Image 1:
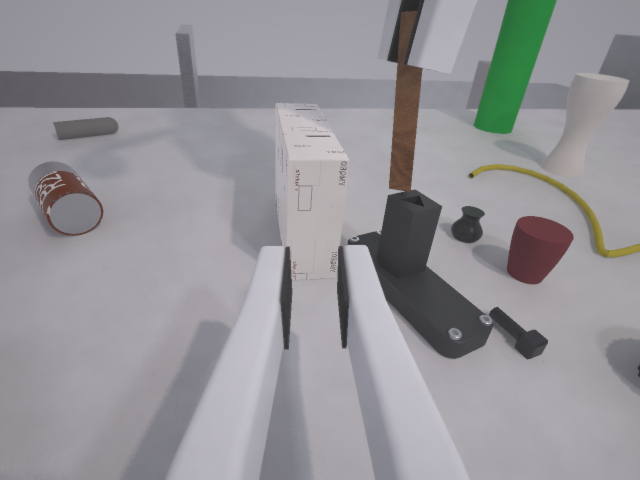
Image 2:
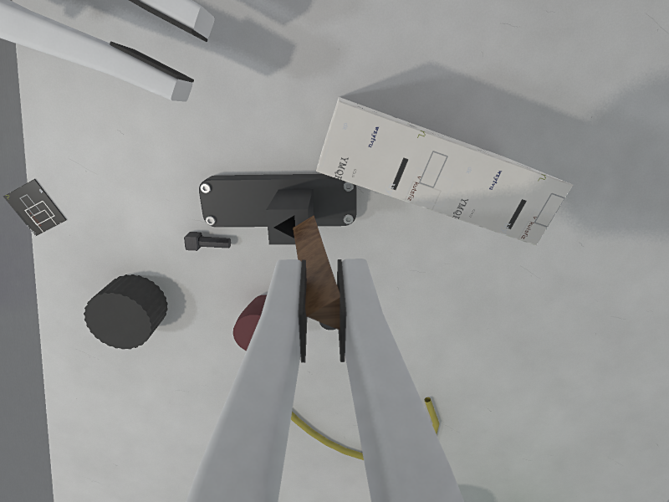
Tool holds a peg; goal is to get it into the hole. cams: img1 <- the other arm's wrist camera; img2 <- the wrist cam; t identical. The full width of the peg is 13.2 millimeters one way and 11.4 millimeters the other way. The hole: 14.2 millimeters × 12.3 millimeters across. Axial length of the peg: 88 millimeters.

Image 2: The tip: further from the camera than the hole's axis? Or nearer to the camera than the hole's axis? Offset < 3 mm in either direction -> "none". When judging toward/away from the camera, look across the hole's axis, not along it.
nearer
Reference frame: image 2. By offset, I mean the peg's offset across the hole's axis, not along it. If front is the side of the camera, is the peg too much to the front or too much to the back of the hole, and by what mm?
Too much to the front, 4.4 mm.
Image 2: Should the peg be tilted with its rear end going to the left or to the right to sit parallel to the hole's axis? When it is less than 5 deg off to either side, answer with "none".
left
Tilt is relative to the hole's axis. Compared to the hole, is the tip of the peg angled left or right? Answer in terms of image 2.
Left.
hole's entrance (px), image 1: (414, 200)
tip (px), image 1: (402, 188)
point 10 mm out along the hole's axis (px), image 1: (418, 184)
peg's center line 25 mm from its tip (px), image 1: (405, 144)
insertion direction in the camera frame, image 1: [-0.06, 0.83, 0.55]
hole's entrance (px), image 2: (287, 227)
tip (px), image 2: (307, 227)
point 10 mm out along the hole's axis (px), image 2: (285, 233)
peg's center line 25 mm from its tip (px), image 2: (311, 244)
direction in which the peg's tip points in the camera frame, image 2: [-0.13, -0.40, 0.91]
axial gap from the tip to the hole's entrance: 2.6 mm
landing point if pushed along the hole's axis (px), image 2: (307, 225)
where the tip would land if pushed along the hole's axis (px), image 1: (401, 192)
